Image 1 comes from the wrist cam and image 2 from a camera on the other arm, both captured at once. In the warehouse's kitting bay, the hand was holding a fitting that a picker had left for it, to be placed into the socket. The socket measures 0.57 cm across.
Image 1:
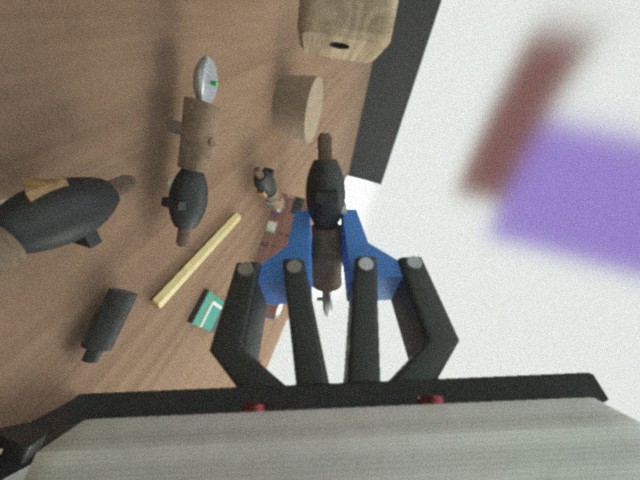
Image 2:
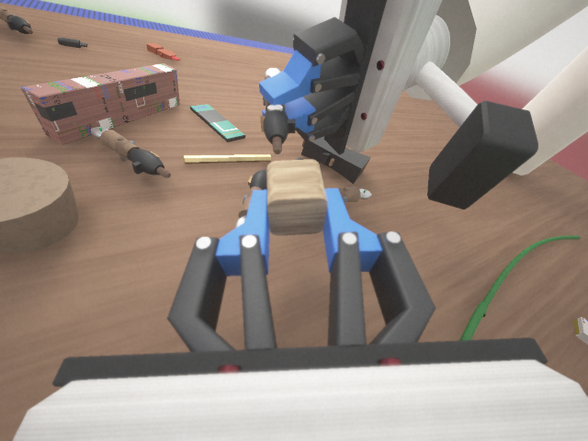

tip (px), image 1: (324, 133)
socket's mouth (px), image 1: (339, 45)
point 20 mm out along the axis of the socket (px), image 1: (328, 126)
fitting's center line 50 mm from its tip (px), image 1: (326, 263)
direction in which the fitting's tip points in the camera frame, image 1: [-0.02, -0.92, -0.40]
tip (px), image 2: (277, 152)
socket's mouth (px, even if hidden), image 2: (299, 179)
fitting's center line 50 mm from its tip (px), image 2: (274, 93)
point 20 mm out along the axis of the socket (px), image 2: (296, 153)
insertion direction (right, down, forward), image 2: [0.08, 0.79, -0.61]
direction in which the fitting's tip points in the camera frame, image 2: [0.07, 0.88, -0.47]
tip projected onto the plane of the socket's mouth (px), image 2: (279, 181)
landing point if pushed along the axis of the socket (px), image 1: (334, 54)
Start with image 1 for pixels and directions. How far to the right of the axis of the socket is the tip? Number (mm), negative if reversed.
-0.9
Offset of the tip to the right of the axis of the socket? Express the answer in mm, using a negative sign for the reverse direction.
-0.9
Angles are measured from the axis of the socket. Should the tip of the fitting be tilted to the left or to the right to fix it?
The tip should be tilted to the right.
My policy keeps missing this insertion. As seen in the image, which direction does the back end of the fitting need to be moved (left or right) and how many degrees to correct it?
Left, 8.9 degrees
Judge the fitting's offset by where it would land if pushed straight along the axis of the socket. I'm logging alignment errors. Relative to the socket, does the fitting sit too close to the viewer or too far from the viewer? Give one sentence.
It sits too far from the viewer.
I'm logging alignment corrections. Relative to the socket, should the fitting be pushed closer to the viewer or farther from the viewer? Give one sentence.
It should be pushed closer to the viewer.
